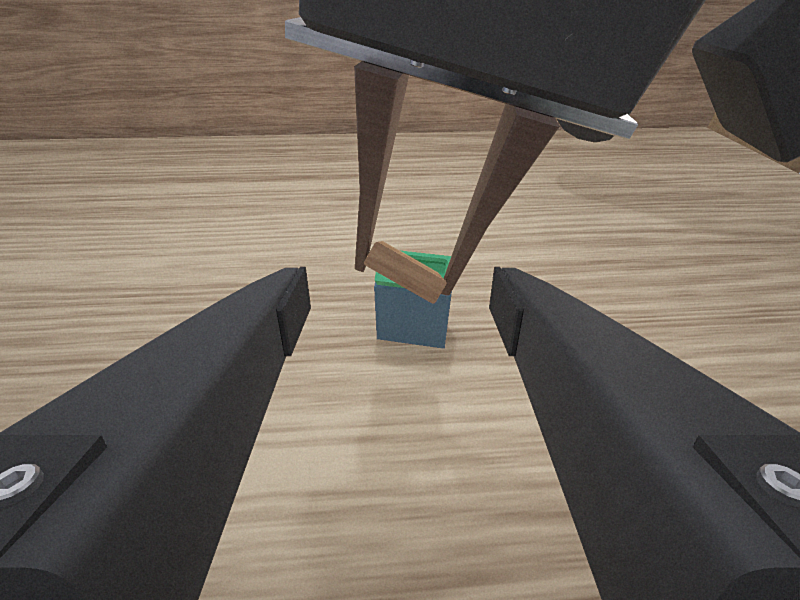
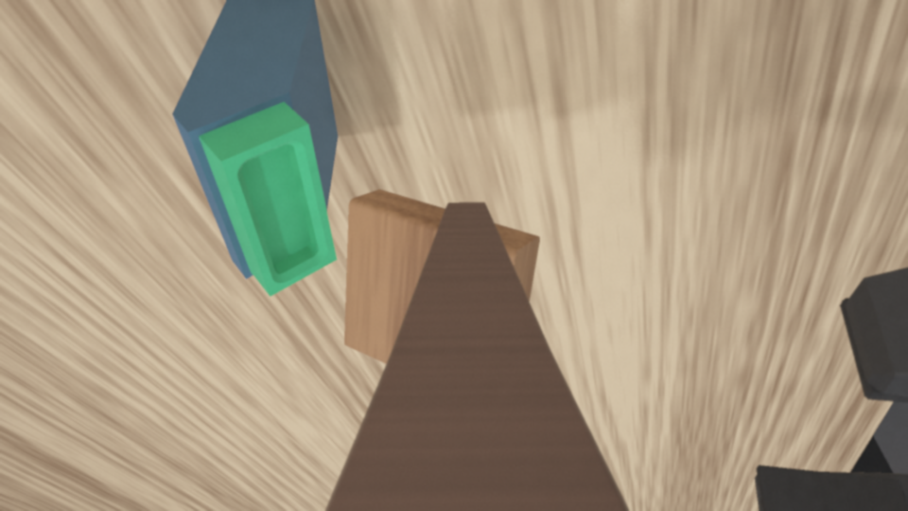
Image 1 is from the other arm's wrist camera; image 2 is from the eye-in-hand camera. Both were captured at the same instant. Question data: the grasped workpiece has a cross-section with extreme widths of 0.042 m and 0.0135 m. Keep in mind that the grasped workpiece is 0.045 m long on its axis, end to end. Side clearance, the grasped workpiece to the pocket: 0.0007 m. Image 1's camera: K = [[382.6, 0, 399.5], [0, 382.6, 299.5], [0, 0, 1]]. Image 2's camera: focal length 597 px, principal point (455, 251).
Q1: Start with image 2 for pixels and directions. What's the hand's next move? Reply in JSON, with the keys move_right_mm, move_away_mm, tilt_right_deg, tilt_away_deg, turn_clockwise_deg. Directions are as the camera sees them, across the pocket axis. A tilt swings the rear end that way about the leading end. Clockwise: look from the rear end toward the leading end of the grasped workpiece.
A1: {"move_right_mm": -5.5, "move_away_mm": -4.7, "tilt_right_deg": -21, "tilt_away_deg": 1, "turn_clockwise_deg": -22}
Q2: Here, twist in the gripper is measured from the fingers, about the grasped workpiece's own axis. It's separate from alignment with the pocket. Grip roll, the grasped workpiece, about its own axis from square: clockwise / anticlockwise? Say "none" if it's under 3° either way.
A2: clockwise
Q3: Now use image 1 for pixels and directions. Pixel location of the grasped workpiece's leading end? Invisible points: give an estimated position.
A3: (405, 266)
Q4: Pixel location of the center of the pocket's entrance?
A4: (413, 268)
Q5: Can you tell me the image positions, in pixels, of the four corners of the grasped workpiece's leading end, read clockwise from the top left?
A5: (381, 239), (439, 273), (428, 292), (370, 259)
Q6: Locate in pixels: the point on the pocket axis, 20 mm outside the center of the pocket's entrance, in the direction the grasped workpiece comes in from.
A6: (411, 259)
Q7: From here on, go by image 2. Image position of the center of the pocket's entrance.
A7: (287, 217)
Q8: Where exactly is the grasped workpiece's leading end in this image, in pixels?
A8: (362, 269)
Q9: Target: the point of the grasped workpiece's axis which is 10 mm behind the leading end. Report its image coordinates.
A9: (393, 280)
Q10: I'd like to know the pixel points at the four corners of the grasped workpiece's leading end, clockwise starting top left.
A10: (348, 199), (382, 187), (374, 327), (343, 347)
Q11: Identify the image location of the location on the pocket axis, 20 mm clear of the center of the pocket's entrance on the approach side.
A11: (325, 259)
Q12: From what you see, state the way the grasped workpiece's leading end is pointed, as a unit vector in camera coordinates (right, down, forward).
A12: [-0.85, -0.28, 0.44]
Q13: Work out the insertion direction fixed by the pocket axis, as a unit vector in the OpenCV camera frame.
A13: [-0.64, -0.57, 0.52]
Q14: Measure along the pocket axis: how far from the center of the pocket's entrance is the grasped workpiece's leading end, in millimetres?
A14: 27.1 mm
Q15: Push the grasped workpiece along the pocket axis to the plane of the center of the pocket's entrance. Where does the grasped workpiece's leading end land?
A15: (310, 213)
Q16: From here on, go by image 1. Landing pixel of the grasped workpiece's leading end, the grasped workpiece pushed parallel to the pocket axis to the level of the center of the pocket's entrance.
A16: (408, 277)
